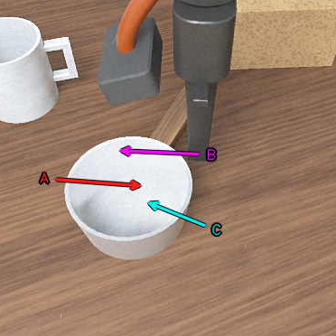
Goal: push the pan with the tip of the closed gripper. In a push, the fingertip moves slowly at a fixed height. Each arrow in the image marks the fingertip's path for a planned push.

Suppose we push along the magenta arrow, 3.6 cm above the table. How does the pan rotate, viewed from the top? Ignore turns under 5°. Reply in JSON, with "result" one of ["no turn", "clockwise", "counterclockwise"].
{"result": "counterclockwise"}
